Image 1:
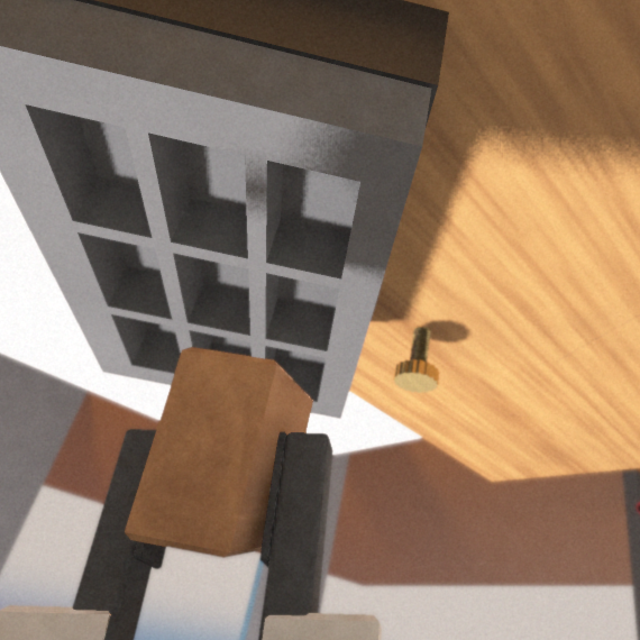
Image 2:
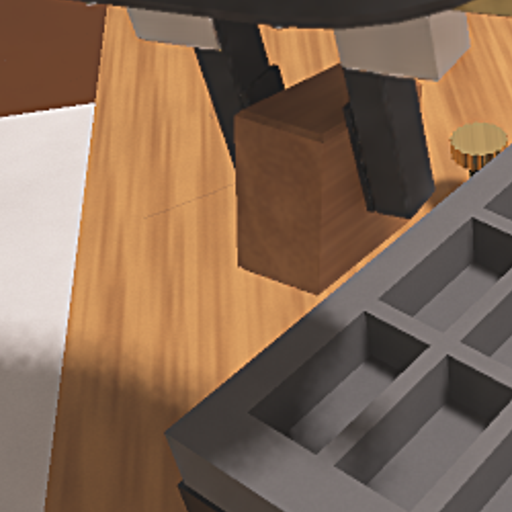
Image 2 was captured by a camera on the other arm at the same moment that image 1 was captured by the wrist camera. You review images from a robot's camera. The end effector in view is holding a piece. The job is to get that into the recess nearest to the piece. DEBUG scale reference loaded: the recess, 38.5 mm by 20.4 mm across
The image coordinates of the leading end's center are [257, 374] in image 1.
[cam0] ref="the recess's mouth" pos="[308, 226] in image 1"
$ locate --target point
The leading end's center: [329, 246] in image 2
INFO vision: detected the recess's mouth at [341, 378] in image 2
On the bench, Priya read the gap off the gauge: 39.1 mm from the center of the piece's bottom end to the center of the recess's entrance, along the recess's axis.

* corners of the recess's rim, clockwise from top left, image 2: [247, 412], [364, 310], [430, 345], [316, 455]
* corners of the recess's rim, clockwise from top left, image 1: [266, 160], [360, 181], [341, 279], [266, 262]
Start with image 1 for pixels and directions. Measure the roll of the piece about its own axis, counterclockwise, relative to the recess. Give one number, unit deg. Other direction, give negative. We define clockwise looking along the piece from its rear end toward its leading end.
11
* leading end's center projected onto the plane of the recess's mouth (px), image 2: [353, 376]
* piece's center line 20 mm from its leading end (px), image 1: [230, 476]
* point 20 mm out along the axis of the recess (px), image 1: [288, 294]
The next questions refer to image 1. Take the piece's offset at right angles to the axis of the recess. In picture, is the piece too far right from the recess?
No
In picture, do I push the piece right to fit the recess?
Yes
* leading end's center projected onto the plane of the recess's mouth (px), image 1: [300, 229]
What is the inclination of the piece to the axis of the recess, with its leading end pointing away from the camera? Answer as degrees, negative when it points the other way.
-14
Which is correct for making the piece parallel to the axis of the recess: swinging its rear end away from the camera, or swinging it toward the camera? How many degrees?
14 degrees toward
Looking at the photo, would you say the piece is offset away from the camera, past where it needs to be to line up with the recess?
Yes
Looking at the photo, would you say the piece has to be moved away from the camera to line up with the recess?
No
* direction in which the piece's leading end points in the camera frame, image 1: [0.17, -0.91, 0.37]
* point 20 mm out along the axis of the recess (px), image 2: [329, 315]
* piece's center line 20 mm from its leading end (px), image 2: [332, 154]
